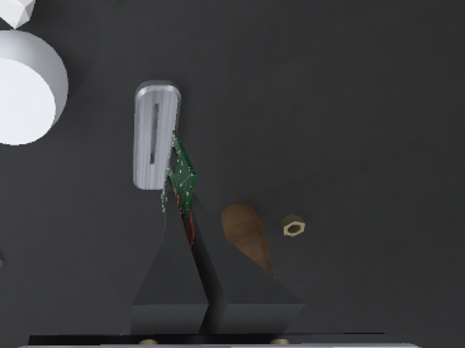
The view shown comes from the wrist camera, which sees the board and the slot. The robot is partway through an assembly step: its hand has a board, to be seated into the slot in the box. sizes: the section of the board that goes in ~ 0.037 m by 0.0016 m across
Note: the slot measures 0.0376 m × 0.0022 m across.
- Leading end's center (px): x=167, y=167
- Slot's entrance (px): x=154, y=135
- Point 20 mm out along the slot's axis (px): x=158, y=157
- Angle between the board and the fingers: 17°
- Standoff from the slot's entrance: 27.7 mm
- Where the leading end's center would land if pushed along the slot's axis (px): x=161, y=135
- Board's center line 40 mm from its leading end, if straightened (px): x=180, y=229
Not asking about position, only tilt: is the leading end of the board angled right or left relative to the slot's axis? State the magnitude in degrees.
Left, 3°
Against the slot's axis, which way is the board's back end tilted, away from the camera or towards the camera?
Towards
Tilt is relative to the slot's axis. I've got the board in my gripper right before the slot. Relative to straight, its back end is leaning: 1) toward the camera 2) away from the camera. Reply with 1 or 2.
1
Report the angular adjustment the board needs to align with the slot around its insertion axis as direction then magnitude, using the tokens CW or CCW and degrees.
CCW 5
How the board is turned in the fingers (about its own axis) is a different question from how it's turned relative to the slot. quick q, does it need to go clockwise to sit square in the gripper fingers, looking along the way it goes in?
no
